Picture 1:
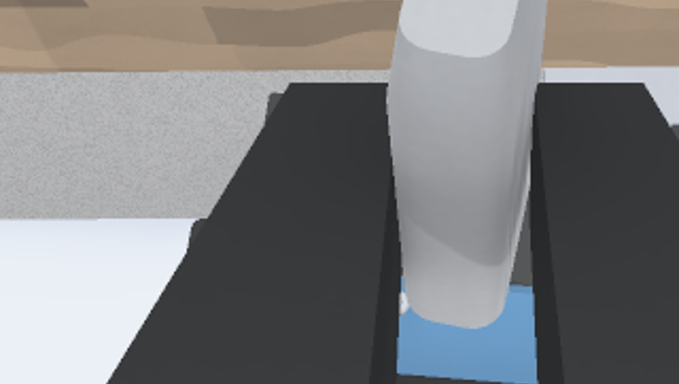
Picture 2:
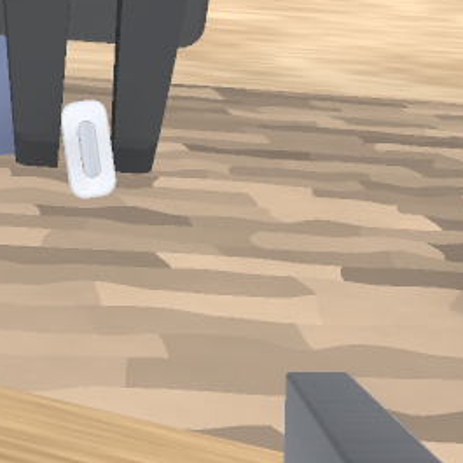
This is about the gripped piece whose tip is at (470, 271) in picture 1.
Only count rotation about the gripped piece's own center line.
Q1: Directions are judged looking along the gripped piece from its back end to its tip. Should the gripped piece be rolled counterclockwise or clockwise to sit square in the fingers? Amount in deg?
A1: counterclockwise, 12°
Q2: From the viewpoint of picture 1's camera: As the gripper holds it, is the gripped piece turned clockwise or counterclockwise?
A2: clockwise
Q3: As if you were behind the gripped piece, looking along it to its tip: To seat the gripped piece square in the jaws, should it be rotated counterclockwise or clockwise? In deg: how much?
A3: counterclockwise, 12°
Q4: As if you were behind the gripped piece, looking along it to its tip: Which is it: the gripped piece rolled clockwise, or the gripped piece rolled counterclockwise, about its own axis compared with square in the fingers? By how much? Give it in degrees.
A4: clockwise, 12°
